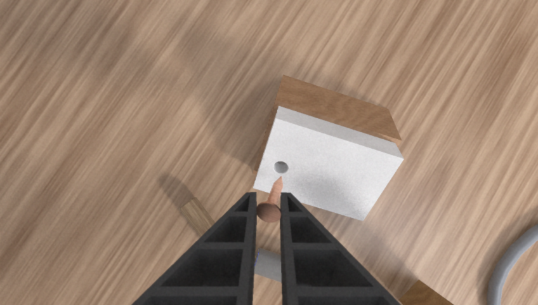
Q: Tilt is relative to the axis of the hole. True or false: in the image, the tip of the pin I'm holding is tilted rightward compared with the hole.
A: True

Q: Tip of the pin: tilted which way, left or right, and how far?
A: 7° to the right

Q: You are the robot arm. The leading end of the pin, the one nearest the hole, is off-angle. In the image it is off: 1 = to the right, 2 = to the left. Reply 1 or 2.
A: 1

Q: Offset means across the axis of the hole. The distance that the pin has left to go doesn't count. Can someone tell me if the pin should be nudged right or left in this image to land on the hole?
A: It should be nudged left.

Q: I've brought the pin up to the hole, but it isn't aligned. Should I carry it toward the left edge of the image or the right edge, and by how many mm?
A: The left edge, 1.0 mm

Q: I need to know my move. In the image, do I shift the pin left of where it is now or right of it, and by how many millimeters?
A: Left of it, 1.0 mm
